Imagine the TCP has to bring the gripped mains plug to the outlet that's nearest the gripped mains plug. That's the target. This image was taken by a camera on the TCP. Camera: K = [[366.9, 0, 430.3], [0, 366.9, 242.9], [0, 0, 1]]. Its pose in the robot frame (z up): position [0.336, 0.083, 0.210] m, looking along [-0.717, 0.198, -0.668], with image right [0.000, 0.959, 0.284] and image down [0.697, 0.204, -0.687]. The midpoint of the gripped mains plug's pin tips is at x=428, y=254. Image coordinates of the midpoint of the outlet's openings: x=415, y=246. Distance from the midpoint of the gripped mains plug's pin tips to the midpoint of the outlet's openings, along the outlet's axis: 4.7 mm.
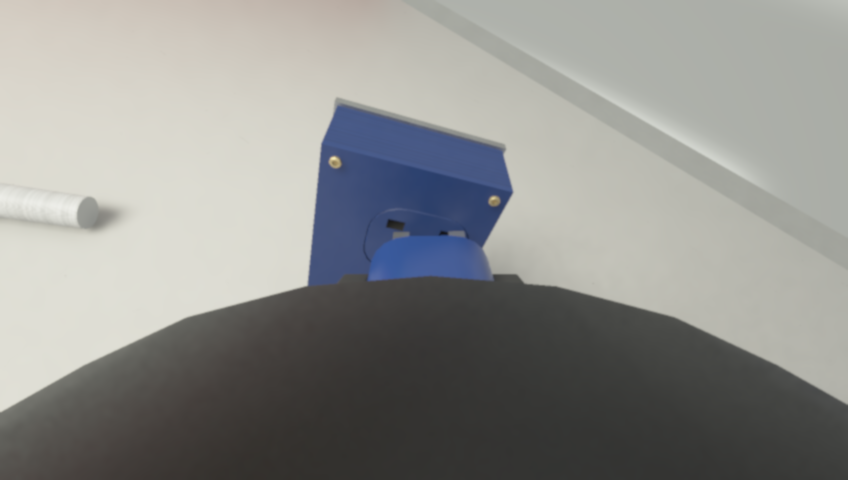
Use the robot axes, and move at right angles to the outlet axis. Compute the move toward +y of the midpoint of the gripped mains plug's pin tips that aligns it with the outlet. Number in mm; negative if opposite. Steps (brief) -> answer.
Move to the right ≈ -5.7 mm, along [0.00, 0.97, 0.25]
Move further from the camera ≈ -0.1 mm, along [0.00, 0.25, -0.97]
y: -5.7 × 0.97 + -0.1 × 0.25 = -5.6 mm
Answer: -5.6
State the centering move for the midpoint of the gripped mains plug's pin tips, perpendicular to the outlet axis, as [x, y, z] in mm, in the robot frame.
[0.0, -5.5, -1.4]
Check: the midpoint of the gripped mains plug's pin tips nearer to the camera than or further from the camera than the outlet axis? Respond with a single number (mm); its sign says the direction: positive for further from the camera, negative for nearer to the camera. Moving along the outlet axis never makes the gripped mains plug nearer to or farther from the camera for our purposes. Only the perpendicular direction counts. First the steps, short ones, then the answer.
Tip at x=428, y=254, outlet at x=415, y=246
Gap along the axis ≈ 4.7 mm
Pushed straight in, it lands at x=429, y=246
Its miss has a component of 0.1 px further from the camera
Scale that way ≈ 1.66 px/mm
Offset = 0.1 / 1.66 = 0.1 mm
Answer: 0.1
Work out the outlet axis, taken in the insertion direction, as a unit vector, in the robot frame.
[-1.00, 0.00, 0.00]
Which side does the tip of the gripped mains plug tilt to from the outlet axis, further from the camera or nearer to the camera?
Further
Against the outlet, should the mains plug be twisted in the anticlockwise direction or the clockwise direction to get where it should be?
clockwise
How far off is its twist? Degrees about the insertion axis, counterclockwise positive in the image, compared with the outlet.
+17
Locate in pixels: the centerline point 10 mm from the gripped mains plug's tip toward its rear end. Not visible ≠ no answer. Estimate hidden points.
x=429, y=268
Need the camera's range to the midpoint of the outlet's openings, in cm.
15.7 cm
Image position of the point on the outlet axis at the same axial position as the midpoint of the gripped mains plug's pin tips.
x=415, y=254
